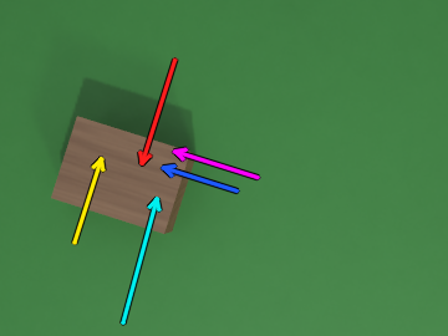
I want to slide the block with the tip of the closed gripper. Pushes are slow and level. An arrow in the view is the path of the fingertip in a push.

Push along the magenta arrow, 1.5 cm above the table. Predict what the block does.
It slides, and turns counterclockwise by about 15° (seen from above).
